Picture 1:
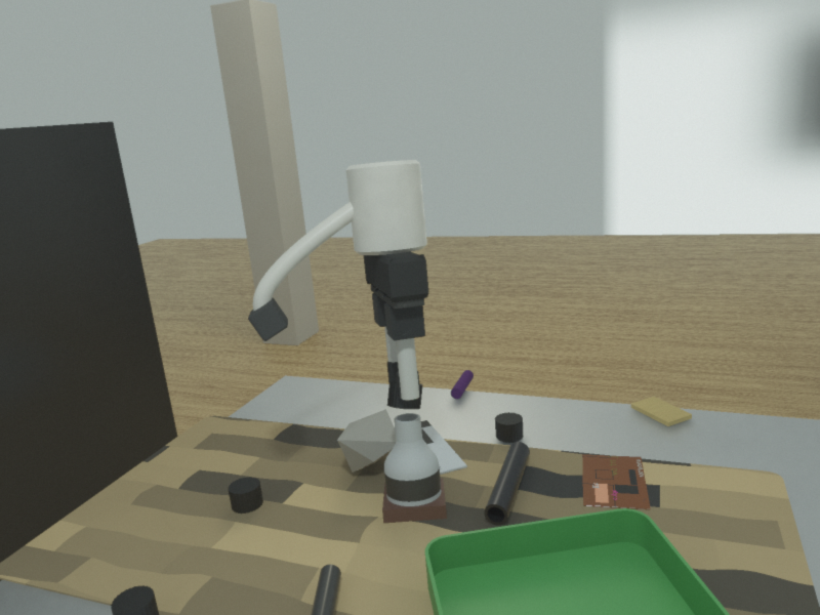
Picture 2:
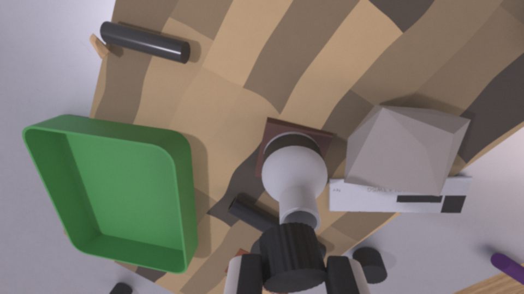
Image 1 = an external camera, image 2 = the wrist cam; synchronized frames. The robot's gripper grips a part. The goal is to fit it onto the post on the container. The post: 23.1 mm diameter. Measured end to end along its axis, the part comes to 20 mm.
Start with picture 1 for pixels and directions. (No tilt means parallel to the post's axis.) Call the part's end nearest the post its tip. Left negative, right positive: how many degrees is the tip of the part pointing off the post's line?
-11°
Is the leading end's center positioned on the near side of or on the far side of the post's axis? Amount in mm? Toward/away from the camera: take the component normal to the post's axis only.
8.6 mm to the near side
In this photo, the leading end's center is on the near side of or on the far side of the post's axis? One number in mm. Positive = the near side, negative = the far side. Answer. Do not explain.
+8.6
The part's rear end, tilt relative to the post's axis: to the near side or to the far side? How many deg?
11 degrees to the far side
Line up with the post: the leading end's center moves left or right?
Right
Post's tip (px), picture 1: (407, 417)
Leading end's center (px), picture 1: (403, 406)
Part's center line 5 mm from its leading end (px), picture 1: (404, 401)
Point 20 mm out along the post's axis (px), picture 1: (405, 395)
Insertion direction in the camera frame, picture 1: [0.08, 0.98, 0.18]
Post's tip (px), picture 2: (300, 223)
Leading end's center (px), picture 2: (287, 237)
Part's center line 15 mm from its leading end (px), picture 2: (293, 269)
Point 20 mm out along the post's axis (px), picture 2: (304, 255)
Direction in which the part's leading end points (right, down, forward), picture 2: [-0.10, -0.64, 0.77]
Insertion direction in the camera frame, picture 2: [0.05, -0.46, 0.89]
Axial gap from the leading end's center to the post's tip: 12.7 mm
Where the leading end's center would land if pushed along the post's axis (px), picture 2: (285, 218)
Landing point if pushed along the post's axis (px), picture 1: (405, 421)
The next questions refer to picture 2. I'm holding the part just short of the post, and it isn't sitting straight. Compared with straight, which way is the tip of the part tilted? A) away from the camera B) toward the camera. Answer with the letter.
B
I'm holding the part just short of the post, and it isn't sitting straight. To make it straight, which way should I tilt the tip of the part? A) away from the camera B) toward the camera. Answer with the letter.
A
